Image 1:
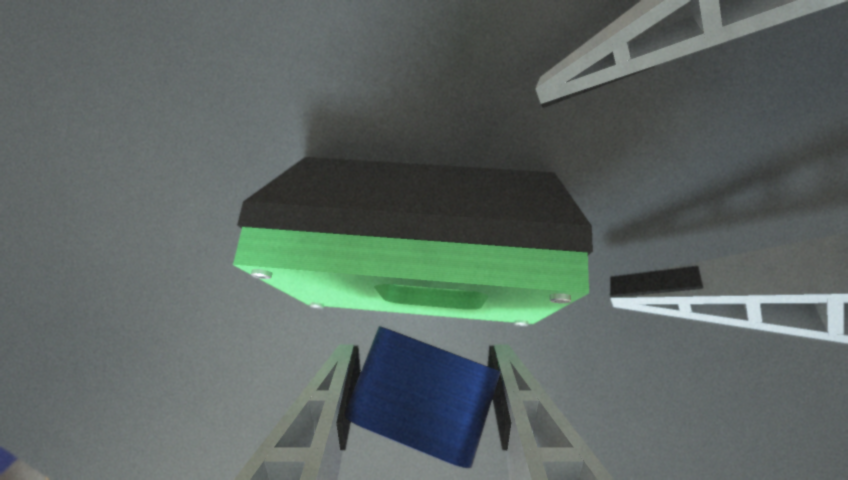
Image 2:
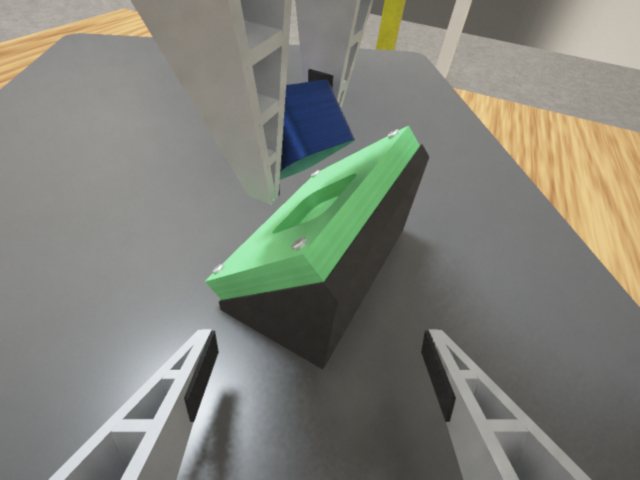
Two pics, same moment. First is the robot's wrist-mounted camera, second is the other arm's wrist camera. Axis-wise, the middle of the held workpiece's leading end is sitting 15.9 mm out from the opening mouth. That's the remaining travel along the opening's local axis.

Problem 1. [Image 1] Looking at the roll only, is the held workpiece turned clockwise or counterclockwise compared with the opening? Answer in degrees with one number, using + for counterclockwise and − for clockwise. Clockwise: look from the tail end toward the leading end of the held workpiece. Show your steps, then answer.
Across its leading end, its midline runs from (382, 328) to (494, 370)
Matched to the opening, that would run from (383, 328) to (494, 370)
So it's rolled about 2° clockwise
Answer: -2

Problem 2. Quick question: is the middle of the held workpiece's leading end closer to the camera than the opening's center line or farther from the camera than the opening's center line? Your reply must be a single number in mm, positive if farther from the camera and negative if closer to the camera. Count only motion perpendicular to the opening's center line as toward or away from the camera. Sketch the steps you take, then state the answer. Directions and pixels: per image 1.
Image 1: leading end at (437, 349), opening at (431, 298)
Image 2: leading end at (304, 164), opening at (313, 203)
Let g be the gap along the axis, d the offset away from image 1's camera, and s the offset to the right in image 1
s ≈ 3.0 mm
In image 1 it looks 13.7 mm out along the axis: 0.98 g + 0.18 d = 13.7
In image 2 it looks 5.2 mm across the axis (right is positive): -0.68 d - 0.73 s = 5.2
Solving: g = 16.0 mm, d = -10.9 mm
Answer: -10.9

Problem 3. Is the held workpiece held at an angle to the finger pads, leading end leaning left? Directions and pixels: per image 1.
No

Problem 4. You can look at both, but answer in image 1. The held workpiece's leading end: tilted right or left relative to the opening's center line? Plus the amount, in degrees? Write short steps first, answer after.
Leading end at (437, 349)
20 mm back along its center line: (412, 423)
If it were straight, that would be at (431, 428)
The difference has a component of 19.9 px left
At about 3.83 px/mm, that's 19.9 / 3.83 = 5.2 mm
Its tail end leans asin(5.2 / 20) = 15° that way, so its leading end points right
Answer: 15° right

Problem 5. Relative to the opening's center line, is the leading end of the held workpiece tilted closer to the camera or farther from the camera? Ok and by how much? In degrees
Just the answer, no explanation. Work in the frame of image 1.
2° closer

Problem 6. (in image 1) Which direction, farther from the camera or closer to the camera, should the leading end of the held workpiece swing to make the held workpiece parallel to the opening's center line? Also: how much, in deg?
2° farther

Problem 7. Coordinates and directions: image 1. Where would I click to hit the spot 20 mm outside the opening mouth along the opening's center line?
(425, 364)

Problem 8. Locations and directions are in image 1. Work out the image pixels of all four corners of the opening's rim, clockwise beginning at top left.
(370, 282), (491, 292), (479, 310), (385, 302)

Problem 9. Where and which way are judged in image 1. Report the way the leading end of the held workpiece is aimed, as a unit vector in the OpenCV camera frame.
[0.35, -0.90, 0.26]

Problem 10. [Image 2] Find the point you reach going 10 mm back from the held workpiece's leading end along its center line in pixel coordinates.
(292, 139)

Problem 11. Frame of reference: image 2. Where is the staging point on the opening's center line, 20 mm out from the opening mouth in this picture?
(284, 162)

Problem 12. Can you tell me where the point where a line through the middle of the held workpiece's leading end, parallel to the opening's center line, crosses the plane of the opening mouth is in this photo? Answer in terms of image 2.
(328, 200)

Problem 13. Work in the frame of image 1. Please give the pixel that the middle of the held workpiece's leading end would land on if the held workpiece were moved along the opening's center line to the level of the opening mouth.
(442, 292)

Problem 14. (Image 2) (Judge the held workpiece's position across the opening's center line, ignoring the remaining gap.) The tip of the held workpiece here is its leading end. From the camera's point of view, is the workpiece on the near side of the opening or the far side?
The near side.
